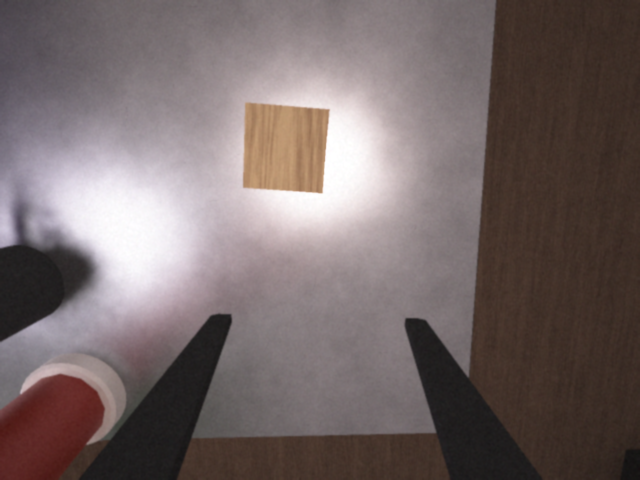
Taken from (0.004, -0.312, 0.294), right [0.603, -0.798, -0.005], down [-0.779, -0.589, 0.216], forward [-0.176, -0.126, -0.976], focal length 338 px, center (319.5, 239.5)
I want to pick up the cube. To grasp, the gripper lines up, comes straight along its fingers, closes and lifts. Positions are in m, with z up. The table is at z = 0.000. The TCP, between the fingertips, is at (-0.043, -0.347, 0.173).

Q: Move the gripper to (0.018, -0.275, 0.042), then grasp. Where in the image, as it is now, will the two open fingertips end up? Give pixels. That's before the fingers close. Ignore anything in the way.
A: (244, 115) and (339, 117)

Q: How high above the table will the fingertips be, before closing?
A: 0.042 m

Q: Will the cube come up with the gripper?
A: Yes.

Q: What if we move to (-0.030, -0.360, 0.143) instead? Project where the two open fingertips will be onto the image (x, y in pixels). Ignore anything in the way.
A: (287, 285) and (429, 288)

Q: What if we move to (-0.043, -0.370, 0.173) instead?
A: (280, 350) and (450, 354)
